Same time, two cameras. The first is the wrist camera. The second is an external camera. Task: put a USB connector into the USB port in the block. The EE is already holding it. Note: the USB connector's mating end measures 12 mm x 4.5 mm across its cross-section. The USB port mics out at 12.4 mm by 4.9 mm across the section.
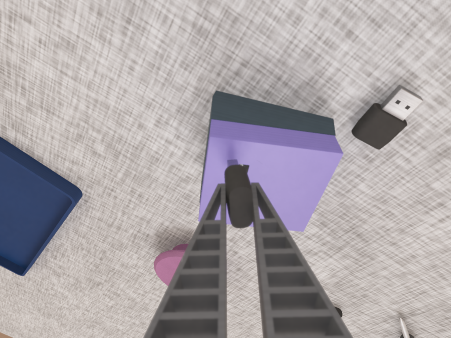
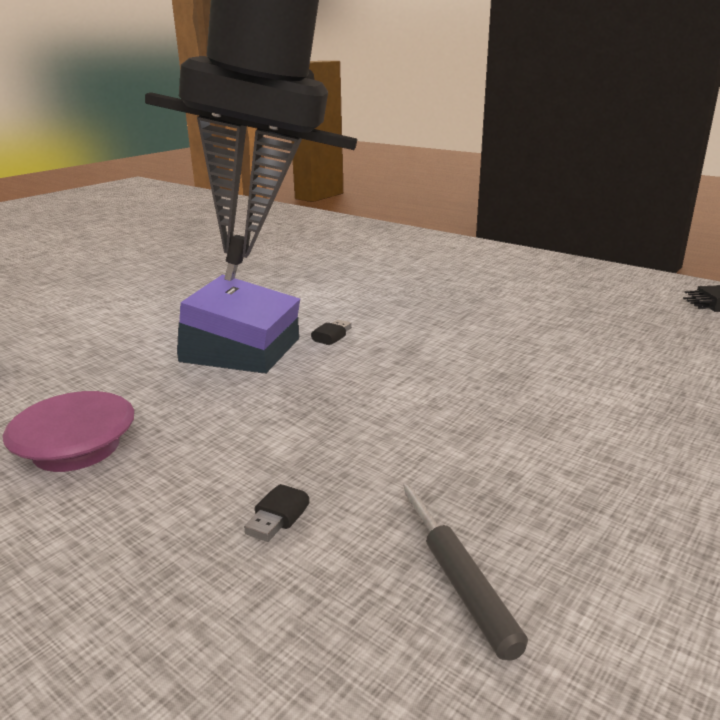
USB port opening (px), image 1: (241, 174)
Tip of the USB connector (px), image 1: (232, 171)
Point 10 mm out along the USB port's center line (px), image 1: (242, 189)
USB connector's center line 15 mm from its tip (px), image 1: (236, 188)
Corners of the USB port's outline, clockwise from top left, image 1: (239, 163), (249, 165), (244, 184), (234, 183)
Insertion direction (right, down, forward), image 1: [0.00, -0.65, 0.76]
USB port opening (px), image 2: (232, 290)
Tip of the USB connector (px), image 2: (229, 279)
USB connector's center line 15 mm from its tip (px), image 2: (234, 257)
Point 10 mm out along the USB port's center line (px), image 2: (233, 276)
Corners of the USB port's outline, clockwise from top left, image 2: (224, 292), (233, 286), (239, 288), (231, 294)
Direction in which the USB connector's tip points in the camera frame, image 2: [-0.30, 0.92, 0.26]
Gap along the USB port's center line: 4.7 mm
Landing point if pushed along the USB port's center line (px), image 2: (228, 285)
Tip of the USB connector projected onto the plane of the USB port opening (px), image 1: (232, 164)

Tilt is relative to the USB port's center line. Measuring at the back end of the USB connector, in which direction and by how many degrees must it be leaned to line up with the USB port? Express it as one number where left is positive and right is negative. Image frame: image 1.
+6°

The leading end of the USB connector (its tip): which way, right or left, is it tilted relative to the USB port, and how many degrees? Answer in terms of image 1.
Left, 6°

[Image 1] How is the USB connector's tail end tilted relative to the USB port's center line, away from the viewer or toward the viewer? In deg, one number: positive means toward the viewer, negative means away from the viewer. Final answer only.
14

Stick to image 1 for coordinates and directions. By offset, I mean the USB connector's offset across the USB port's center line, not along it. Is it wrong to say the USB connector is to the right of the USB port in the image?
Yes

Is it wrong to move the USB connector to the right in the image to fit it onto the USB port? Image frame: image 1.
No

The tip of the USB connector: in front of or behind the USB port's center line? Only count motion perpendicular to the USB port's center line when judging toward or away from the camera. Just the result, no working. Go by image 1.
In front

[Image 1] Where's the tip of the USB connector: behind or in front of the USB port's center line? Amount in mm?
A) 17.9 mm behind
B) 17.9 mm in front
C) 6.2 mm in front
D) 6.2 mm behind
C

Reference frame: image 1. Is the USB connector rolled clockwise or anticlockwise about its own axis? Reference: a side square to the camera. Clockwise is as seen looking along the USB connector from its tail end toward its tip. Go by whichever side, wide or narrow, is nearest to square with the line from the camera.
Clockwise

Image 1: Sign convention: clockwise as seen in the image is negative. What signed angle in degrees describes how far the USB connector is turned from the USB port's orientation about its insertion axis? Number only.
11
